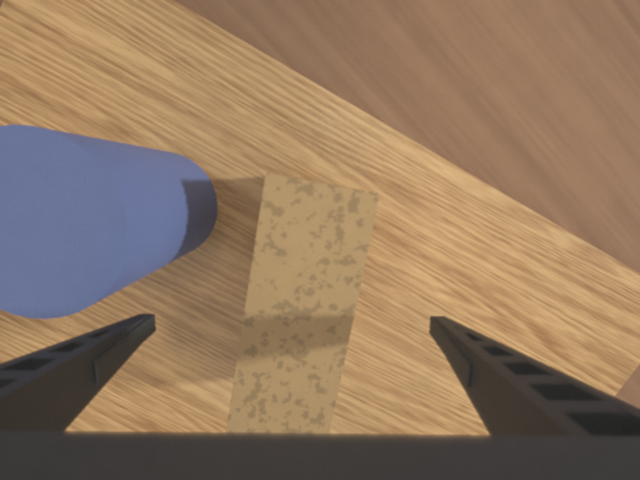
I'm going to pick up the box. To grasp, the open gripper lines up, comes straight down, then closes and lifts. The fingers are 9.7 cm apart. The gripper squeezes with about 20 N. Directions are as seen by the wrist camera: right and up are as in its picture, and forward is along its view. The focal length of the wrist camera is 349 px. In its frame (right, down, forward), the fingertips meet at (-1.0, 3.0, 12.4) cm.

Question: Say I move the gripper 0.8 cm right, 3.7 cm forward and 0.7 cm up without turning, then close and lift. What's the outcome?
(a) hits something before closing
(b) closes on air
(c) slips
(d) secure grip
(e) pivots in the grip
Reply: d

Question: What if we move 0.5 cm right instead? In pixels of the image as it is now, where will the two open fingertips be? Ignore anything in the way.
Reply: (169, 322) and (442, 324)

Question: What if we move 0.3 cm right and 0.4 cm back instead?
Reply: (160, 324) and (441, 327)
